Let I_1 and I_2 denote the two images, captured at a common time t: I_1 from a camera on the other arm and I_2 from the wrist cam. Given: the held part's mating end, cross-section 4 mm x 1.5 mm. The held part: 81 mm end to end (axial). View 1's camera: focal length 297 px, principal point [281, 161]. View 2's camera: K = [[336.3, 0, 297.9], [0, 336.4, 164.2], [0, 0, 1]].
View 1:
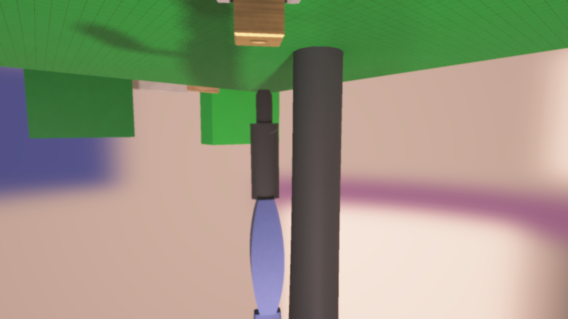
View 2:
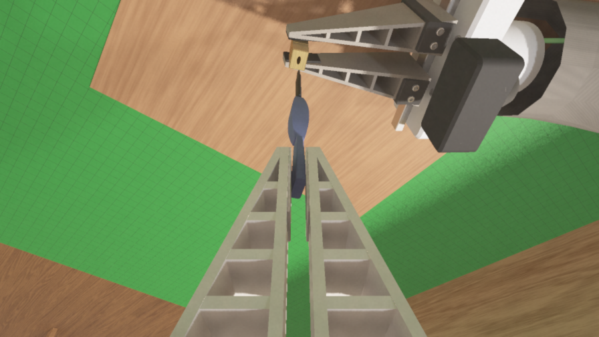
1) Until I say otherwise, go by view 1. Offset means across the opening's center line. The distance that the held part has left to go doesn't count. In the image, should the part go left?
Yes
